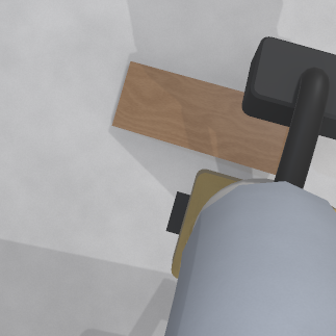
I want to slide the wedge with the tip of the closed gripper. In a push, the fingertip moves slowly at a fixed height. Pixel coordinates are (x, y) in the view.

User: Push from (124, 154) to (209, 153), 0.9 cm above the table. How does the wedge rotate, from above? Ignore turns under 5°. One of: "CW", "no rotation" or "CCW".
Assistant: no rotation
